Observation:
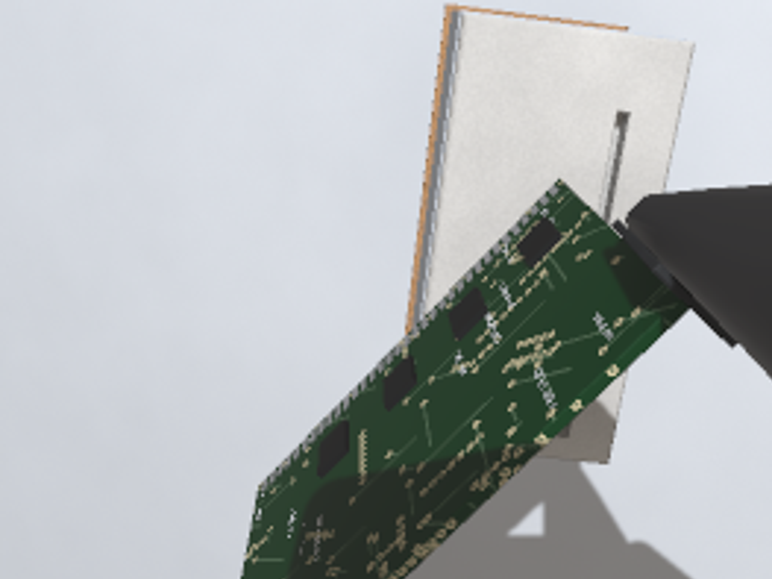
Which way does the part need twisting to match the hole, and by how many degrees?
Counterclockwise, 36°

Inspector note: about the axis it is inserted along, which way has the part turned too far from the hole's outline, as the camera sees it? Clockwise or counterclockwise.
clockwise

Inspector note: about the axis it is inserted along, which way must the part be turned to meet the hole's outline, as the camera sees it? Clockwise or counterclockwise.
counterclockwise

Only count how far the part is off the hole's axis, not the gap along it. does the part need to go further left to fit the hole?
no

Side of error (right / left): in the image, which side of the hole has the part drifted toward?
Left

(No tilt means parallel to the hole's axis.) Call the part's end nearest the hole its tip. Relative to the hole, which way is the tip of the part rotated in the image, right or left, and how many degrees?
Left, 4 degrees

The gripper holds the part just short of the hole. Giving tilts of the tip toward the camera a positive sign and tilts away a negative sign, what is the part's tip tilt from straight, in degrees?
+4°

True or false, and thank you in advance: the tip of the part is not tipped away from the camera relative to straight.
True

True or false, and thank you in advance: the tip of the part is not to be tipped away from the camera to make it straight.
False

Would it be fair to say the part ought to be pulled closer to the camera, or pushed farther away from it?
pushed
